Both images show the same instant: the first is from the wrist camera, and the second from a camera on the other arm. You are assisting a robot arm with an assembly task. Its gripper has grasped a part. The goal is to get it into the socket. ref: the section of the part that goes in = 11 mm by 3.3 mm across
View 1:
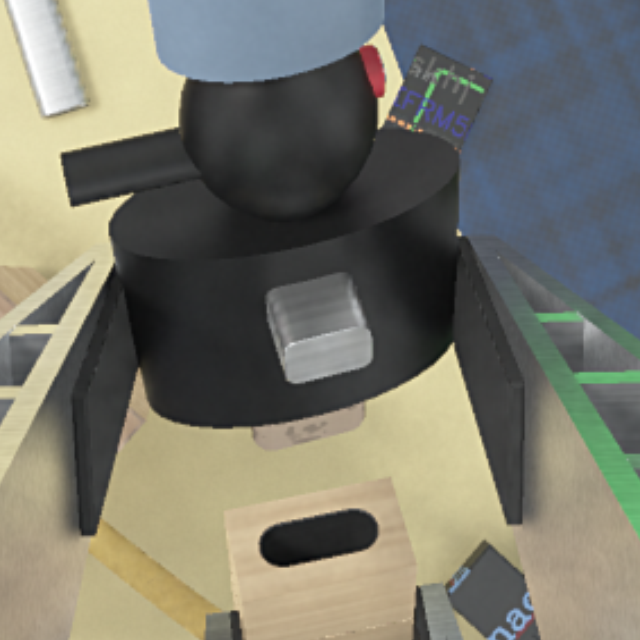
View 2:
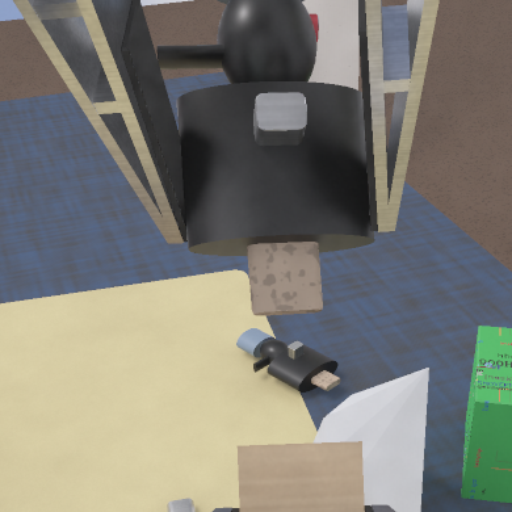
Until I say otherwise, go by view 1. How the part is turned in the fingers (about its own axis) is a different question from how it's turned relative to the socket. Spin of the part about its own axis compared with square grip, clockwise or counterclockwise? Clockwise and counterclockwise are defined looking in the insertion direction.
Counterclockwise
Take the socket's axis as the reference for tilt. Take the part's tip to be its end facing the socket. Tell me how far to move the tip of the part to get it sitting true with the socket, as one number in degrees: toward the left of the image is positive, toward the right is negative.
2.2°
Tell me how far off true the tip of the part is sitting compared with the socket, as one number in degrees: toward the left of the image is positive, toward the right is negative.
-2.2°
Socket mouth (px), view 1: (318,537)
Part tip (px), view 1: (309,427)
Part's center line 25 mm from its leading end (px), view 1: (292,253)
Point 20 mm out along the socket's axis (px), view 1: (316,426)
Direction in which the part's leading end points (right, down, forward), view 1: [0.05, 0.71, 0.70]
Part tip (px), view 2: (287,312)
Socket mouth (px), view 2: (297,444)
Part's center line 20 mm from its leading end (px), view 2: (277,181)
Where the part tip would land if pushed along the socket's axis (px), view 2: (292,444)
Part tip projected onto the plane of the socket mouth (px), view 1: (312,539)
